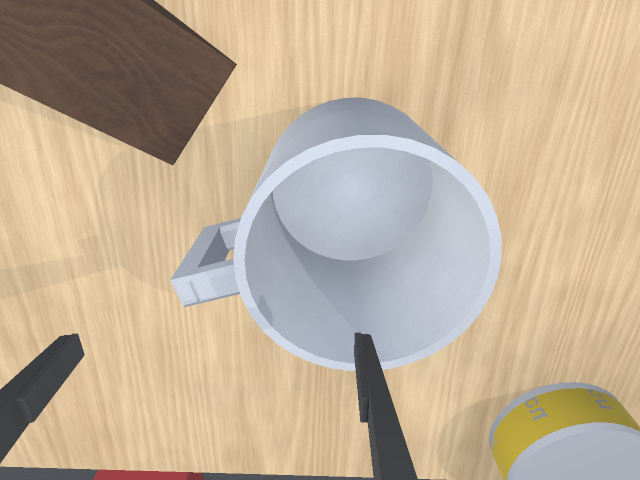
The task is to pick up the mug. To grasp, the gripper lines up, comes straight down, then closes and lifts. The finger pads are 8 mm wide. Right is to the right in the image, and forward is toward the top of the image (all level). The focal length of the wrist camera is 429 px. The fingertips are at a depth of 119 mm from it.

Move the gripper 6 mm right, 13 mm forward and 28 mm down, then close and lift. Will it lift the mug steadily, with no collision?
Yes

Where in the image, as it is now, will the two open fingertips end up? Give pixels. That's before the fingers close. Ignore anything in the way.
(133, 256) and (367, 255)

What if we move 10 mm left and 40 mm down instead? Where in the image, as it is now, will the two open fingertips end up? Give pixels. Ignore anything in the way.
(110, 272) and (318, 271)
